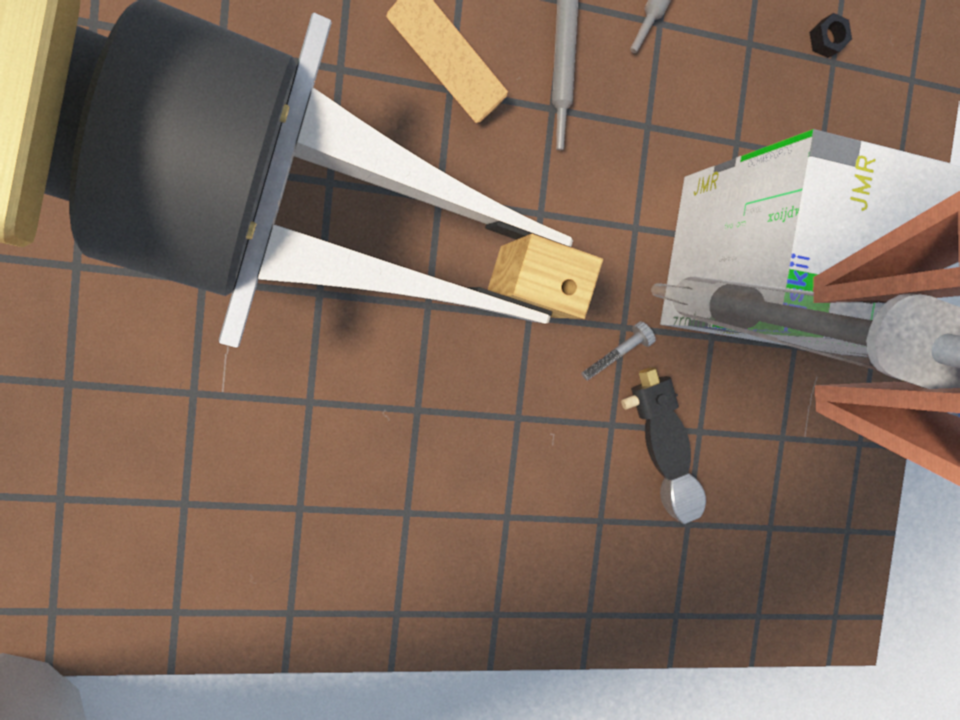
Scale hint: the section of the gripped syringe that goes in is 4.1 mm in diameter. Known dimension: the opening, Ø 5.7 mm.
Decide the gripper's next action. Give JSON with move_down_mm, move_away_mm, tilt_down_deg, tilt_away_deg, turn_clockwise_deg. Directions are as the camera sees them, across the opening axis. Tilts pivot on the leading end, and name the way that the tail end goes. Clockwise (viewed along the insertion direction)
{"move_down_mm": -2.9, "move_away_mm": -2.2, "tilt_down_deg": -6, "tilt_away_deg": 6, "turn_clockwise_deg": 0}
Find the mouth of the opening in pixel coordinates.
(569, 287)
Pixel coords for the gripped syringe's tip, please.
(657, 290)
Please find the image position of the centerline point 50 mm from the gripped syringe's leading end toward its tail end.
(762, 311)
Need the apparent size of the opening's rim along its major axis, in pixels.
17 px
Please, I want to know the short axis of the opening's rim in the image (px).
16 px
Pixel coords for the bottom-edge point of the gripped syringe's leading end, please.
(657, 296)
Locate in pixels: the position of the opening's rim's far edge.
(576, 286)
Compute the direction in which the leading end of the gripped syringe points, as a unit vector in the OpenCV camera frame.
[-0.11, -0.19, 0.98]
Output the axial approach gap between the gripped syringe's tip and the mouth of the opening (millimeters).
59.5 mm
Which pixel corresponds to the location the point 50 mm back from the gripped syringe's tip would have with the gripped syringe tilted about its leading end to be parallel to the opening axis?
(788, 281)
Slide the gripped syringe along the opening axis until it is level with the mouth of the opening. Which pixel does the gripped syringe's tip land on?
(575, 295)
